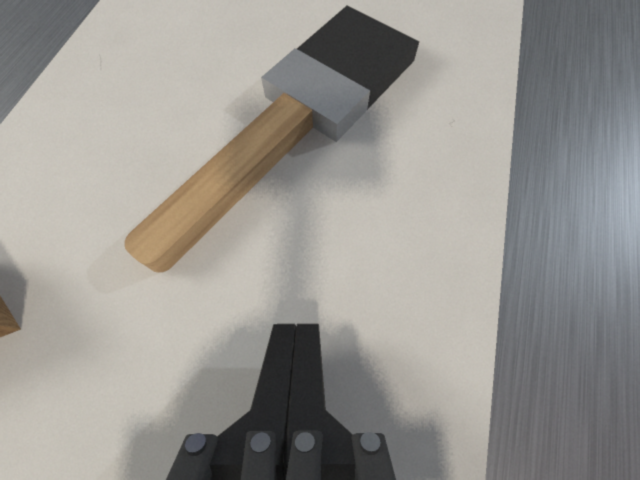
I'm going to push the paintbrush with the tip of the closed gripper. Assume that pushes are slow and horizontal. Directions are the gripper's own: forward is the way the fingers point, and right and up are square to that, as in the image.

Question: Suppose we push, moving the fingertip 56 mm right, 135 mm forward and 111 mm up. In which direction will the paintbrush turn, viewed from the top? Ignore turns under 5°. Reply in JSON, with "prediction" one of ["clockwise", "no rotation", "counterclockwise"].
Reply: {"prediction": "counterclockwise"}
